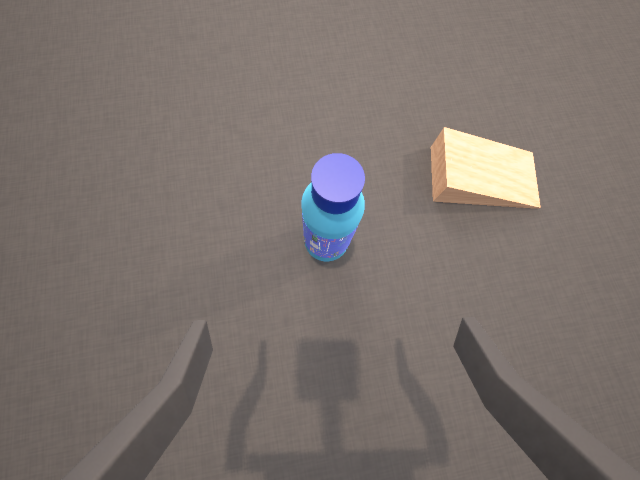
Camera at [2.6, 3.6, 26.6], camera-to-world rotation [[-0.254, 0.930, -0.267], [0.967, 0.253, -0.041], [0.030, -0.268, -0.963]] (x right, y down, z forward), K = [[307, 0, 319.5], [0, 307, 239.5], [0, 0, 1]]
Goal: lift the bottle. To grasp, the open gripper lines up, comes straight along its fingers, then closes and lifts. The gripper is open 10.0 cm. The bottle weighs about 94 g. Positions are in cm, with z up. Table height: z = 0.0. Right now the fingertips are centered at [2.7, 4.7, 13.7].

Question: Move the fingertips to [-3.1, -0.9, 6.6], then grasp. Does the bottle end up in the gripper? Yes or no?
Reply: No

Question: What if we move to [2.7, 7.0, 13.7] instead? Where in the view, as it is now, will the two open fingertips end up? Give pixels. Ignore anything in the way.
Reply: [266, 351] and [514, 347]

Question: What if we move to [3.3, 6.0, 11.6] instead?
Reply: [246, 356] and [462, 352]

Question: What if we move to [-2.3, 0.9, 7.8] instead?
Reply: [208, 236] and [367, 235]

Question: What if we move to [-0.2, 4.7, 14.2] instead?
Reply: [231, 263] and [472, 261]
